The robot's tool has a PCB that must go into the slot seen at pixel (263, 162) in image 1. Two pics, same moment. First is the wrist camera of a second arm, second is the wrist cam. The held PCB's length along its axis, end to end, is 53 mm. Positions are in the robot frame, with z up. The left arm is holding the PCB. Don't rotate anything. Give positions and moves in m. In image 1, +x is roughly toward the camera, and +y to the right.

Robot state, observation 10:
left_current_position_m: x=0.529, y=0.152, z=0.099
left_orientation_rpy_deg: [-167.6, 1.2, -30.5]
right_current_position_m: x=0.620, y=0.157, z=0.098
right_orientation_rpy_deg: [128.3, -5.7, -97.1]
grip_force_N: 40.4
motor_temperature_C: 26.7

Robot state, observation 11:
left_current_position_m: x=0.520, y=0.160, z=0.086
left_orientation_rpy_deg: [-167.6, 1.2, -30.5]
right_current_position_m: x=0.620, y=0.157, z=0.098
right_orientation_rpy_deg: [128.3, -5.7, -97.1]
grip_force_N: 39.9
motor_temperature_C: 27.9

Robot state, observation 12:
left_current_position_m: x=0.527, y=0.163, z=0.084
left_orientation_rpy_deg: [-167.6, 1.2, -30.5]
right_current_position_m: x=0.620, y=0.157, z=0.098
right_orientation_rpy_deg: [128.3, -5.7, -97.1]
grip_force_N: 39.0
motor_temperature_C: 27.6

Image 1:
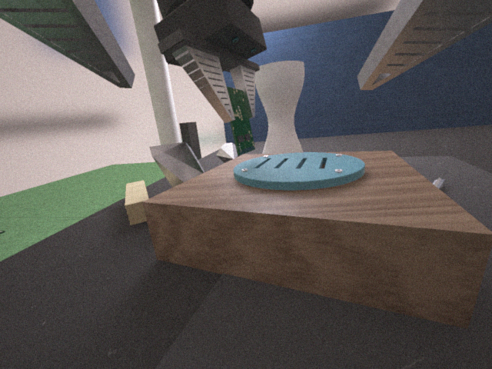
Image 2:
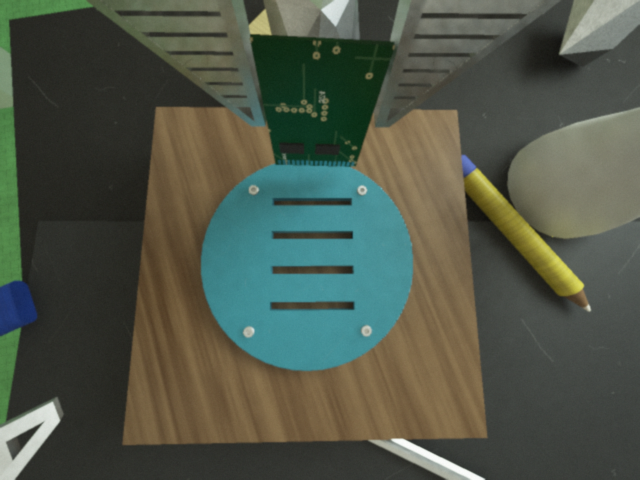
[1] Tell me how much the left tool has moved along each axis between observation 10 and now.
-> x=-0.002, y=0.011, z=-0.015
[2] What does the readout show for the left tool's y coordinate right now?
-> 0.163
